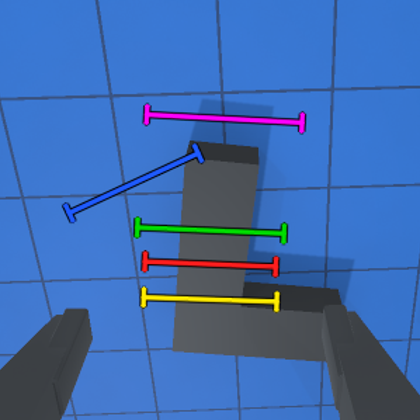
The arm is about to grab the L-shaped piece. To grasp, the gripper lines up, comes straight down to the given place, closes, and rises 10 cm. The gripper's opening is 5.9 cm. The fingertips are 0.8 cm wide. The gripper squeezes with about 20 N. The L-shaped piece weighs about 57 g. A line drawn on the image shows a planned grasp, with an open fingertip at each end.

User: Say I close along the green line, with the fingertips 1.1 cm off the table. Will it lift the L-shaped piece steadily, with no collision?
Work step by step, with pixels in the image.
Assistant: Open fingertips: [137, 227] and [283, 233]
Way in: clear.
The fingers overlap it by 0.6 cm from their tips.
Width at the pads: 2.7 cm
Once gripped, the pads press on it head-on.
Weight: about 57 g
Center of mass: [238, 276], 2.6 cm horizontally from the middle of where it's gripped
The pads can hold that.
Answer: Yes
